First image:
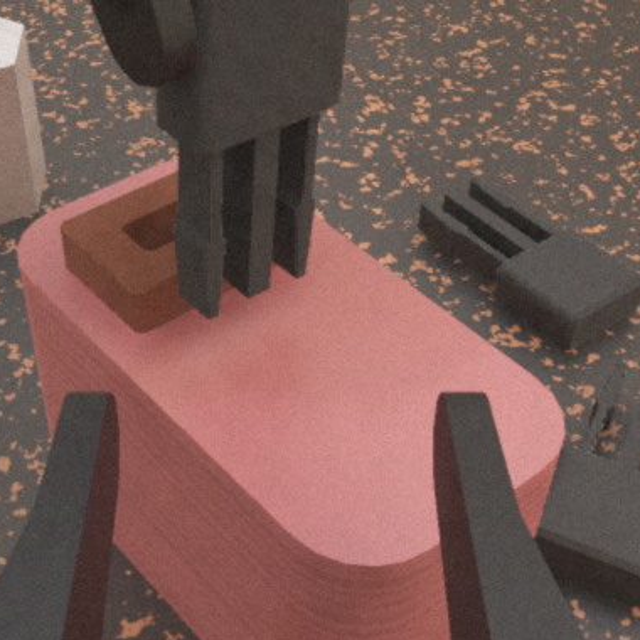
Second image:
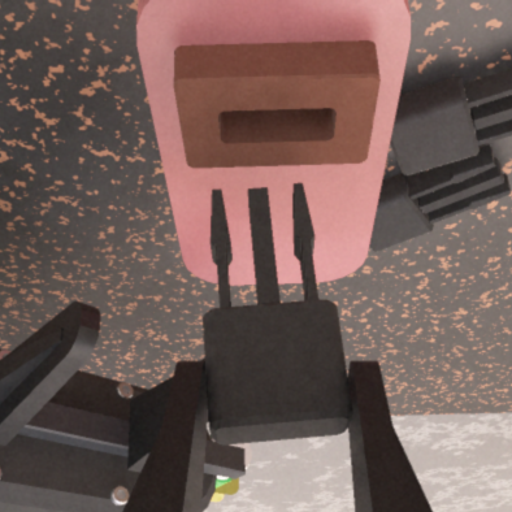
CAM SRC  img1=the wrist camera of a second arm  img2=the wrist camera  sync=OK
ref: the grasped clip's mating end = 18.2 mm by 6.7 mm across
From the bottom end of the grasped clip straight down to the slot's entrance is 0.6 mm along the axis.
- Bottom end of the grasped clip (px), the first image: (242, 283)
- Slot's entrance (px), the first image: (187, 214)
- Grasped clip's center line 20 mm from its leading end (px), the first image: (248, 151)
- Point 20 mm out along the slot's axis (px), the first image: (181, 89)
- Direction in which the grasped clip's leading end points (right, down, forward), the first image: [-0.05, 0.72, 0.69]
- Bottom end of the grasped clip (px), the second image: (257, 198)
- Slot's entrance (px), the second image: (277, 126)
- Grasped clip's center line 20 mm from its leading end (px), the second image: (267, 291)
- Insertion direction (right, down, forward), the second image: [-0.04, -0.91, 0.42]
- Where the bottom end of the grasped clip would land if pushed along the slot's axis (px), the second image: (257, 195)
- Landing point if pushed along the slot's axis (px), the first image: (242, 287)
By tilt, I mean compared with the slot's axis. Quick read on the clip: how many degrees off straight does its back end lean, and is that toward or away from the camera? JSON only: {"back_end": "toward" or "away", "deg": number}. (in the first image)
{"back_end": "away", "deg": 2.4}
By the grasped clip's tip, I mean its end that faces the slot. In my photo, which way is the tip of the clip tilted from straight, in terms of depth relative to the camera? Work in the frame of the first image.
Toward the camera
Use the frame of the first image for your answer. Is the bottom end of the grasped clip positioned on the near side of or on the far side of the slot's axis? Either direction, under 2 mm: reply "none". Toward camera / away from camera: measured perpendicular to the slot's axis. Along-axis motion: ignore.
Near side
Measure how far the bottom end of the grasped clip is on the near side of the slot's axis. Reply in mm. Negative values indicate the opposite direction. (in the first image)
+16.0
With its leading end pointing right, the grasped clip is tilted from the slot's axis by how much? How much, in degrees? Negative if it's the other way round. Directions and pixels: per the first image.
-2.2
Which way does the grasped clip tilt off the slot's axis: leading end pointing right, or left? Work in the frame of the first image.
Left
